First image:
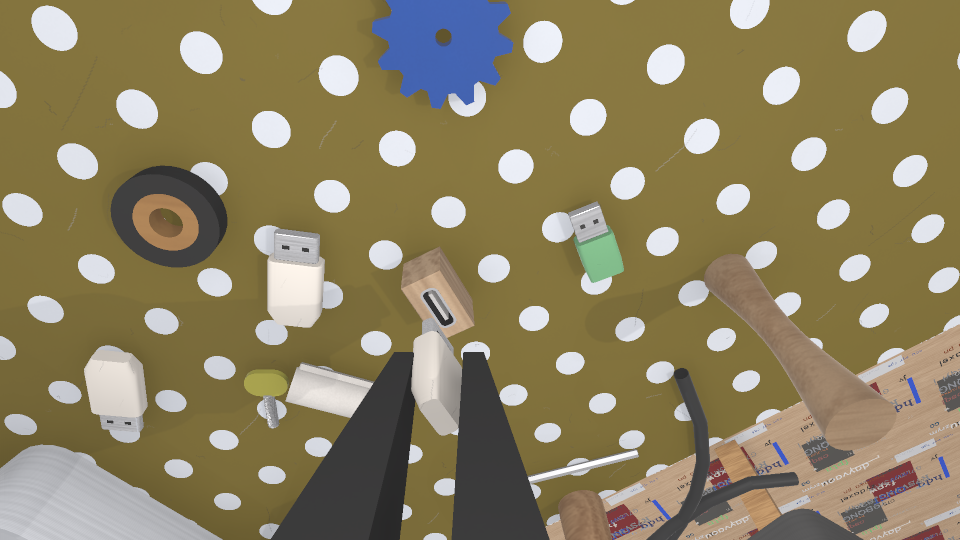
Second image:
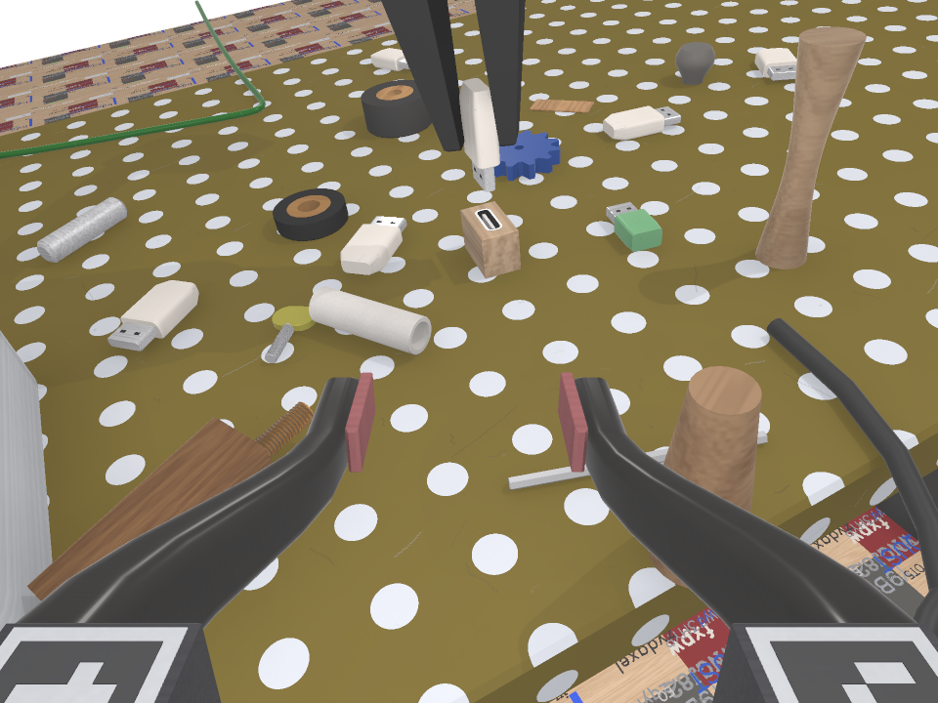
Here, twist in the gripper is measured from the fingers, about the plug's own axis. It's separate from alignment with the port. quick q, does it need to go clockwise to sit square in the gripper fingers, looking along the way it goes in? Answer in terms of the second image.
yes
